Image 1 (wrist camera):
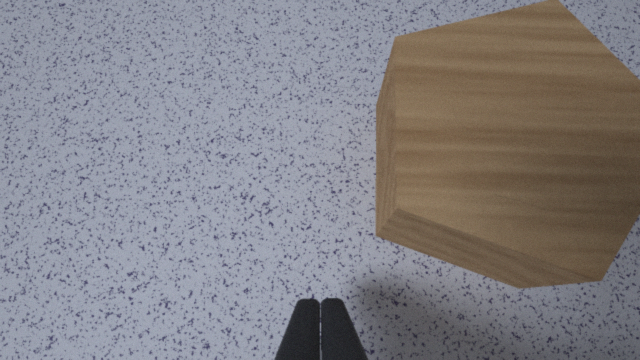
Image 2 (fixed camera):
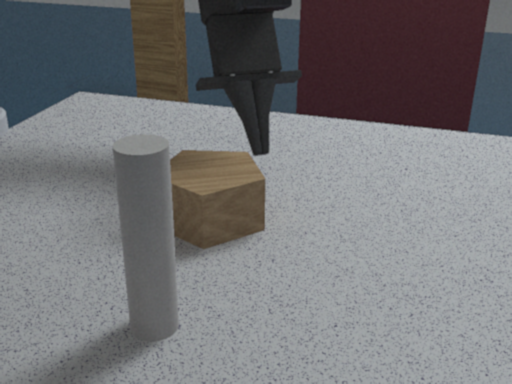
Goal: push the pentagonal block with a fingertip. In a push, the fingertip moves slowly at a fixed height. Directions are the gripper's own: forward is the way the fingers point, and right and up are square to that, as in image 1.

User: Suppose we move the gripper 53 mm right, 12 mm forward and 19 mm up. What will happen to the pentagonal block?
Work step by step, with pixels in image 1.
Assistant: The push goes from (320, 312) to (498, 226).
In image 1, it goes mostly right.
The center of mass is at (494, 150). Projected to the push's height, it's at (502, 142).
The push's line passes below the center of mass.
Pushing right, below the center of mass, turns it counterclockwise.
Answer: It slides, and turns counterclockwise by about 15° (seen from above).

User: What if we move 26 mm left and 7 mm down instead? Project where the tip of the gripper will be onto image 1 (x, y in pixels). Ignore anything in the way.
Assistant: (229, 336)

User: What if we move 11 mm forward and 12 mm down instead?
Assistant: (320, 326)
